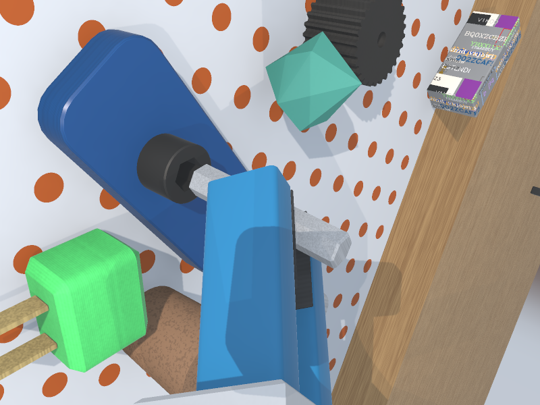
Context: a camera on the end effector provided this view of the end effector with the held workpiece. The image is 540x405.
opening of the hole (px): [189, 174]
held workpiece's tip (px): [199, 179]
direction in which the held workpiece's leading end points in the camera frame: [-0.79, -0.39, 0.48]
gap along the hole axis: 4 mm
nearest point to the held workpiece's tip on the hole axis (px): [199, 179]
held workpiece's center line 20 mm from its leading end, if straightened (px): [254, 203]
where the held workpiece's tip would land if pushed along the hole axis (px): [189, 174]
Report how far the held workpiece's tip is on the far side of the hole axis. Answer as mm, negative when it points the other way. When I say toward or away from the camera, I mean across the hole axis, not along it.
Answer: 0
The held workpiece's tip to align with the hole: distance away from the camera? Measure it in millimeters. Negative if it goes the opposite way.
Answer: 0
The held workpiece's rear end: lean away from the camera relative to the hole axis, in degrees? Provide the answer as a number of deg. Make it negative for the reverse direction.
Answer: 7.1
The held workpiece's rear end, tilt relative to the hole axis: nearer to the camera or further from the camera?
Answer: further
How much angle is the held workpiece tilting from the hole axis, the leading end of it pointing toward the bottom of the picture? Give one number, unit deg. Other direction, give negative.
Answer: -2.5
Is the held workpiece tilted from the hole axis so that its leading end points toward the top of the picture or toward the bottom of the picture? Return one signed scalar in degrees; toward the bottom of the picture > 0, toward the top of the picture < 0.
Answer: -2.5
